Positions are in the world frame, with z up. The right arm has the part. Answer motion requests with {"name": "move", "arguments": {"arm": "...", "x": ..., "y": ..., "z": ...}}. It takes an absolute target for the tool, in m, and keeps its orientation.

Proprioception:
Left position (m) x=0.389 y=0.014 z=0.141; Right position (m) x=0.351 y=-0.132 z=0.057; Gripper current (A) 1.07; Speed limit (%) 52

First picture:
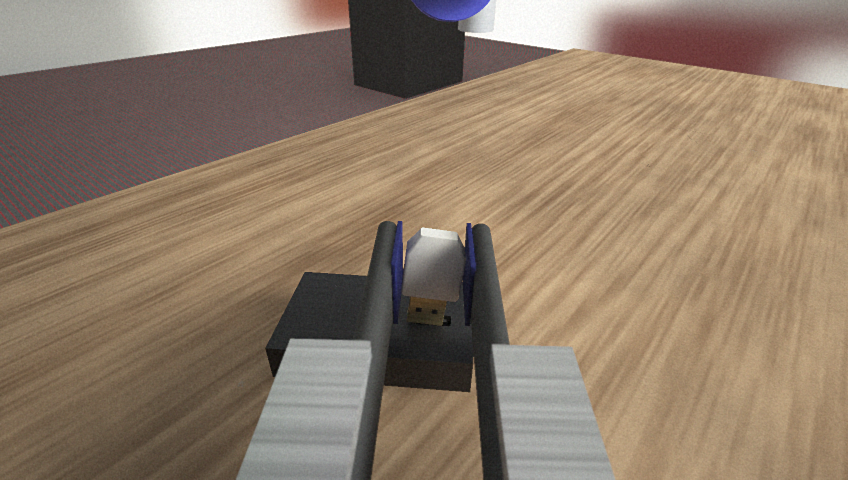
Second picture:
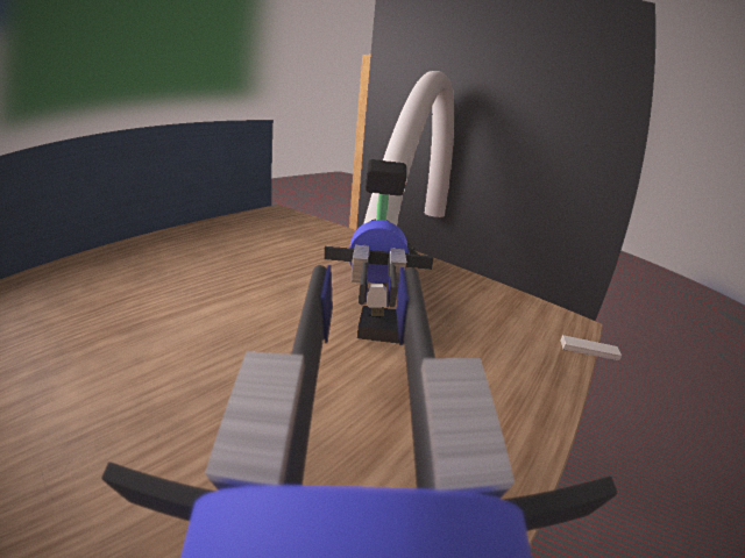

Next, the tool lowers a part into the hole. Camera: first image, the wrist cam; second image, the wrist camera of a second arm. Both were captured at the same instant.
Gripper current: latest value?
1.07 A
